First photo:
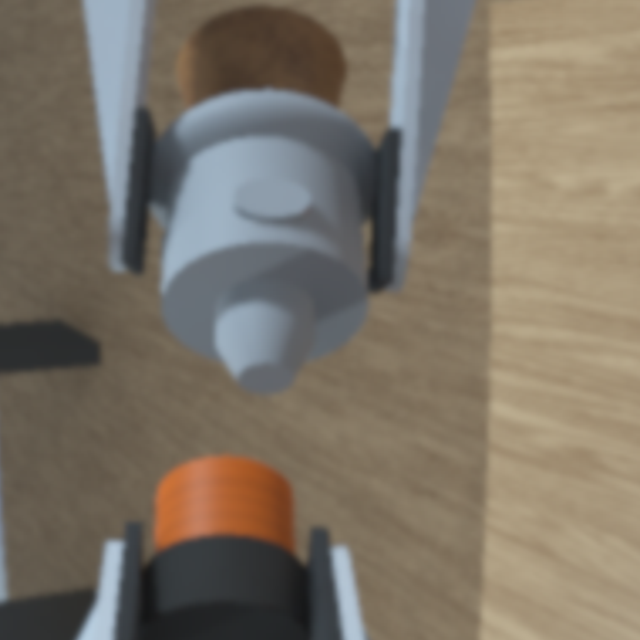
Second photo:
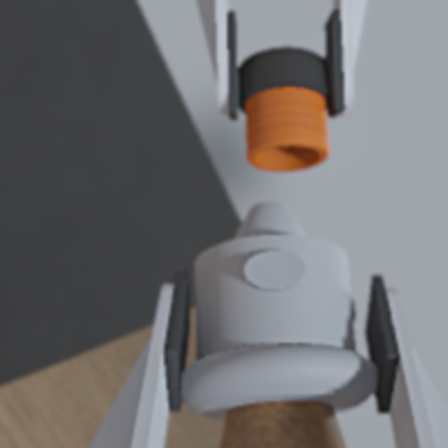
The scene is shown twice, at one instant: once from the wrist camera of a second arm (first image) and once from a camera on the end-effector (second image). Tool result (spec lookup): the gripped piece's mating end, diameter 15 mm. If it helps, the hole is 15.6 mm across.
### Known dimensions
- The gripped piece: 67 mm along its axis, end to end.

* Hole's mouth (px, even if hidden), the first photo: (225, 495)
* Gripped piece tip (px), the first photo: (265, 379)
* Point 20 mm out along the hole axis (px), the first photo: (226, 389)
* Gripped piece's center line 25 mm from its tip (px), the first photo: (264, 247)
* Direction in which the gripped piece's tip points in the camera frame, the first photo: [-0.01, 0.78, -0.62]
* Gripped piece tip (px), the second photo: (268, 210)
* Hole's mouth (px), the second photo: (288, 158)
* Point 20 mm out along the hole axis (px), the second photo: (292, 241)
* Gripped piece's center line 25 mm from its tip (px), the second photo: (274, 321)
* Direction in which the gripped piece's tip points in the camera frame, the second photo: [-0.07, -0.84, 0.53]
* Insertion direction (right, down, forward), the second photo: [-0.06, -0.91, 0.41]
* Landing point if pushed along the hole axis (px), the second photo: (265, 145)
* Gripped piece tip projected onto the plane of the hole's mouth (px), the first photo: (267, 461)
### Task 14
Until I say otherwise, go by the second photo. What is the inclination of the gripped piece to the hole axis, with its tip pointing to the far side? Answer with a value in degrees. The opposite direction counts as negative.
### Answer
7.8
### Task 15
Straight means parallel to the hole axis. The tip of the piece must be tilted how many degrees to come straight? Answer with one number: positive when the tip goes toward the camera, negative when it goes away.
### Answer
+7.8°
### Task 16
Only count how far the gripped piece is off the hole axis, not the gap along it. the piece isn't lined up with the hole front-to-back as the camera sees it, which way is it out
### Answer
forward, toward the camera
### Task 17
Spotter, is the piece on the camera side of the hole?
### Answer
Yes
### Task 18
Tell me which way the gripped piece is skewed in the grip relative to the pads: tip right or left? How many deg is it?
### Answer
3.5° left
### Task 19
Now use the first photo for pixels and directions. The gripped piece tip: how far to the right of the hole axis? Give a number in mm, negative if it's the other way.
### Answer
6
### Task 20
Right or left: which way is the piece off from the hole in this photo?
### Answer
It's off to the right.
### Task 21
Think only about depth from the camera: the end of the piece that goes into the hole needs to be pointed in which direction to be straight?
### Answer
Toward the camera
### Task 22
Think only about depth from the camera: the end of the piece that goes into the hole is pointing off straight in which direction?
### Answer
Away from the camera
